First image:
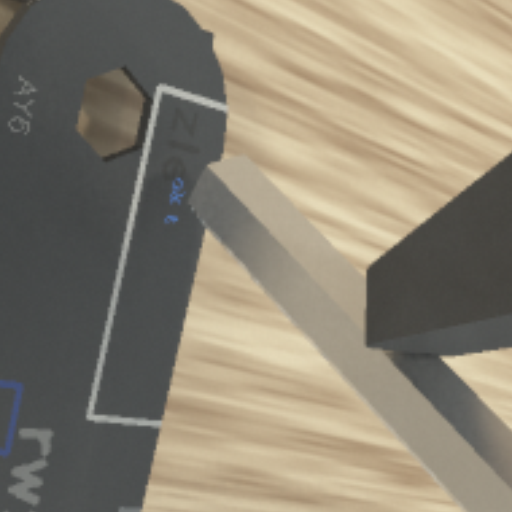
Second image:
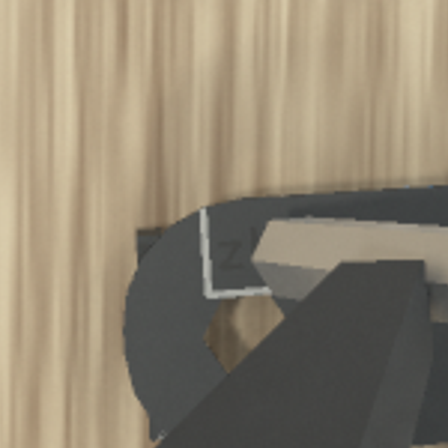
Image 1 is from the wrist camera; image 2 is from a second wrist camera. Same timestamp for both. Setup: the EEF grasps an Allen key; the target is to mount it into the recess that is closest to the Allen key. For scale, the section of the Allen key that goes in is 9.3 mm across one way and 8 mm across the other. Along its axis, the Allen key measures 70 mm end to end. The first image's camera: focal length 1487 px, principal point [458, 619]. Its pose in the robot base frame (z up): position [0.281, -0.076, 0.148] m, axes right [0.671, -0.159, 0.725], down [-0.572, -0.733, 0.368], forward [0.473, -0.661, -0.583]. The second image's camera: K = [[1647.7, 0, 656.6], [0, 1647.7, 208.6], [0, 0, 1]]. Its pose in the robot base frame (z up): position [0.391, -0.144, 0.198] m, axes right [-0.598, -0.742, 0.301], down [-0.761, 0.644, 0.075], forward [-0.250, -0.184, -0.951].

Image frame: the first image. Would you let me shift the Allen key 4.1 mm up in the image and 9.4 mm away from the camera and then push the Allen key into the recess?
Not yet. That move goes the wrong way. Tilt the Allen key's rear end 21 degrees up in the image, pivoting on its tip. Move the Allen key 4.1 mm up in the image and 9.4 mm towards the camera. Then guide it straight in.
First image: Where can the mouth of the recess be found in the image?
[115, 114]
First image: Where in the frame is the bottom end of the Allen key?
[222, 188]
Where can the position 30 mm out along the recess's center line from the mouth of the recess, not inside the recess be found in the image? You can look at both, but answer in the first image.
[304, 169]
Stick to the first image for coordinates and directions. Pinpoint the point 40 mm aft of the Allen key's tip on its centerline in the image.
[437, 419]
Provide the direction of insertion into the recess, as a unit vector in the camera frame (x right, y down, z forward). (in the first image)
[-0.72, -0.37, 0.58]
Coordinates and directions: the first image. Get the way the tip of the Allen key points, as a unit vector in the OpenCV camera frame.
[-0.59, -0.68, 0.44]
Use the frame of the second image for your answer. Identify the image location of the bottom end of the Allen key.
[289, 255]
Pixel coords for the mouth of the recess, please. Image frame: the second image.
[248, 334]
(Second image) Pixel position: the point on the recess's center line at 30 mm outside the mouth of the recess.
[269, 382]
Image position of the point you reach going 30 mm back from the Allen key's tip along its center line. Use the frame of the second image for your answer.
[435, 272]
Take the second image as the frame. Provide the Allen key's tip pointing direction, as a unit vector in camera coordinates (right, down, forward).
[-0.63, -0.03, 0.78]
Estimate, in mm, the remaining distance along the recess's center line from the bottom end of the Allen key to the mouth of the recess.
8.1 mm
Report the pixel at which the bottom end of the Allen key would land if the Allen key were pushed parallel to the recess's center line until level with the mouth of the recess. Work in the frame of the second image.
[282, 248]
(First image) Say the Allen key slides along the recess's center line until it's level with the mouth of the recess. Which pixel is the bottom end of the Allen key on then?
[175, 173]
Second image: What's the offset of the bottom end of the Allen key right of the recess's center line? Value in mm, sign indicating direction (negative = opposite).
3.9
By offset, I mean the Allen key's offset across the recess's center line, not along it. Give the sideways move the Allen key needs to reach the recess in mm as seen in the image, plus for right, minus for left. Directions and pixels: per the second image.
-3.9 mm
